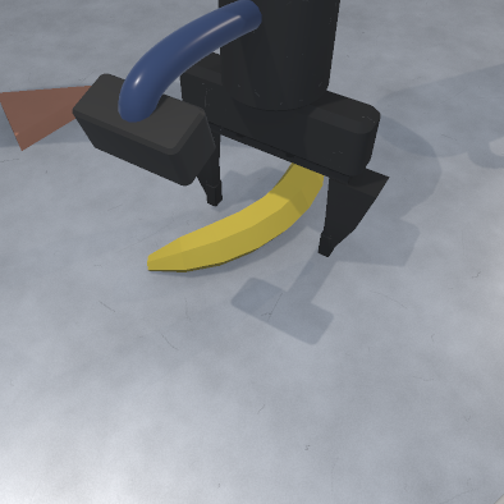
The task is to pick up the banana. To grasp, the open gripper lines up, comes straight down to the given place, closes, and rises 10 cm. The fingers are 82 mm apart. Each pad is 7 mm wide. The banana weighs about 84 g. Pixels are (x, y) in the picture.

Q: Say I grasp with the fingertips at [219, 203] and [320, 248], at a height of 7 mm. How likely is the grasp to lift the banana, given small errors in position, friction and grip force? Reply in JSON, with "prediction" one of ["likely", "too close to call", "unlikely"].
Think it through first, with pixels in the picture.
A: Way in: clear.
The fingers overlap it by 21 mm from their tips.
Width at the pads: 34 mm
Once gripped, the pads press on it about 15° from head-on.
Weight: about 84 g
Center of mass: [262, 211], 11 mm horizontally from the middle of where it's gripped
The pads can hold that.
Answer: {"prediction": "likely"}
